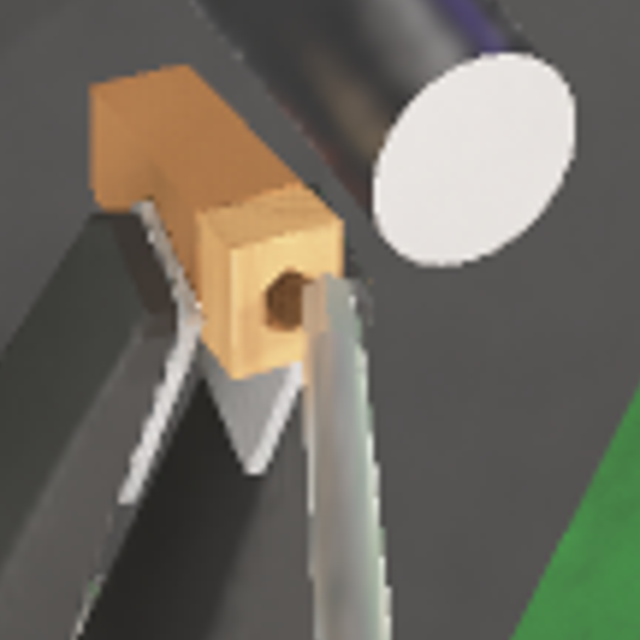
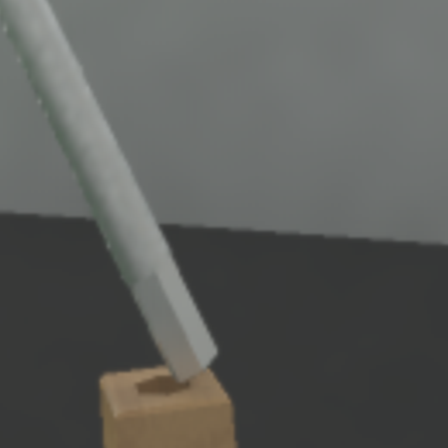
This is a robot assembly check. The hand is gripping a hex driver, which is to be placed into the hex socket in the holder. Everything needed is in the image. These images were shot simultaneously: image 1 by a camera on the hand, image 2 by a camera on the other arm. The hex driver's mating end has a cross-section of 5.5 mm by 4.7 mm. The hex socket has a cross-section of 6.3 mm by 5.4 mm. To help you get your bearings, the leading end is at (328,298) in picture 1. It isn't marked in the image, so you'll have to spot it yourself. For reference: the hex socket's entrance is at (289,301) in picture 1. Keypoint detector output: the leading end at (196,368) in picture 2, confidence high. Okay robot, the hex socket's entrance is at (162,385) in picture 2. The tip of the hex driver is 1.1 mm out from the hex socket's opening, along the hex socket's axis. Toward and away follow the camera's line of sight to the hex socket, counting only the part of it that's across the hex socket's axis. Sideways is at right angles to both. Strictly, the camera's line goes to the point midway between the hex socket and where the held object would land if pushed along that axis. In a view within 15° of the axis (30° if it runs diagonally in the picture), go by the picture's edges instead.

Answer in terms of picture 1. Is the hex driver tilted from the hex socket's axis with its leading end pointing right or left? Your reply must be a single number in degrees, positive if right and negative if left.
19
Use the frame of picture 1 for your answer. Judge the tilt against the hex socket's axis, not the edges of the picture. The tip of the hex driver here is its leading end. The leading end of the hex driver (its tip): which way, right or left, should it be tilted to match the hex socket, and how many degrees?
Left, 19°
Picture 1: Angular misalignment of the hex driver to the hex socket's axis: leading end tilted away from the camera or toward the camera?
away
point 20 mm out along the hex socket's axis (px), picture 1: (392,421)
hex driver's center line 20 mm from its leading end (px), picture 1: (338,430)
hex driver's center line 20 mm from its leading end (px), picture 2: (102,172)
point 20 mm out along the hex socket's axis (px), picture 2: (145,160)
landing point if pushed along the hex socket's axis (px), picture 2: (197,380)
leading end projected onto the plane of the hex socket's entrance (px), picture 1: (323,292)
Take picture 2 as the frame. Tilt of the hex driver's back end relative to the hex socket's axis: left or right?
left
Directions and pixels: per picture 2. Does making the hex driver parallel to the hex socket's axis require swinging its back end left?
no
